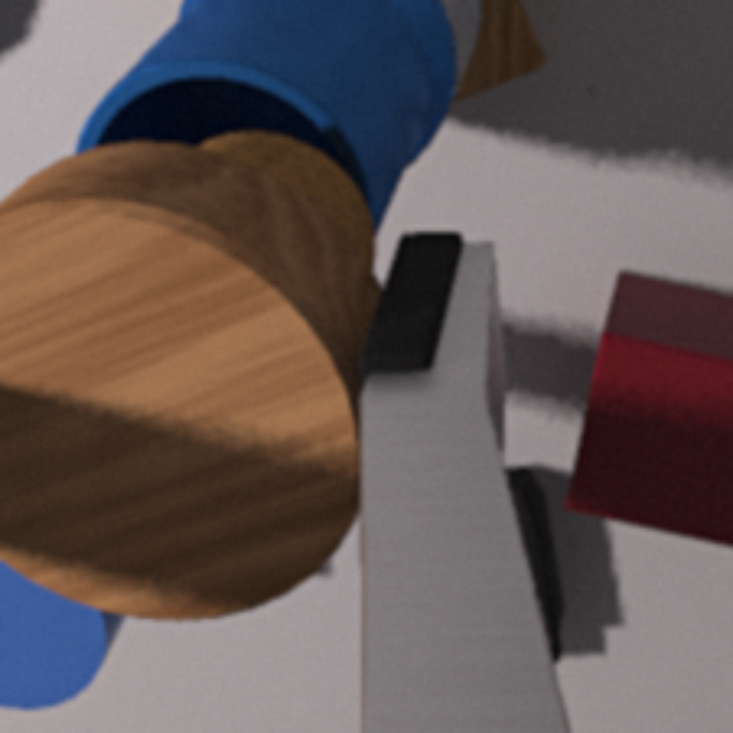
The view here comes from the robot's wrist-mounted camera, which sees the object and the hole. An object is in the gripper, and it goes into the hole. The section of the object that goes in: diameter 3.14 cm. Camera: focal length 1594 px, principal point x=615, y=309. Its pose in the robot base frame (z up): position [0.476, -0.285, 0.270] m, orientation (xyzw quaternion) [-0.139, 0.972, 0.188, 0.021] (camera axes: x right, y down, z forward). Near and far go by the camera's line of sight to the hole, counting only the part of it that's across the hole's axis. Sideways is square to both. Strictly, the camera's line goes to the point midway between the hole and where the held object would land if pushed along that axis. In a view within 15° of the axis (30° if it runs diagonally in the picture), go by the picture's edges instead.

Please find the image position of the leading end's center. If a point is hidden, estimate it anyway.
x=267, y=236
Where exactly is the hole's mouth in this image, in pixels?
x=222, y=204
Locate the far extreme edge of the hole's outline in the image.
x=163, y=302
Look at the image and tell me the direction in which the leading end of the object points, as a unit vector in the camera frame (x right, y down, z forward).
[0.09, -0.44, 0.89]
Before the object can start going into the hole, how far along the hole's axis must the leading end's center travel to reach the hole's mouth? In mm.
8.0 mm
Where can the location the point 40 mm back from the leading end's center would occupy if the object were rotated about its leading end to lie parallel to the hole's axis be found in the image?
x=162, y=420
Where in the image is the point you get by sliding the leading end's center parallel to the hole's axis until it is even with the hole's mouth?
x=283, y=208
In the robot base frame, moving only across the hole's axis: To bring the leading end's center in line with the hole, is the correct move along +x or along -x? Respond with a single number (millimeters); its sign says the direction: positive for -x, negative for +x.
-7.1
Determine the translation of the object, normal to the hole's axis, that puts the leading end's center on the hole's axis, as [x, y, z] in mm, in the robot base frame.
[7.1, 1.6, 0.4]
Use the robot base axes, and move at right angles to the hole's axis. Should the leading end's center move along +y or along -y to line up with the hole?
+y
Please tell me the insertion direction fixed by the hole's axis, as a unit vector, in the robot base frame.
[0.07, -0.09, -0.99]
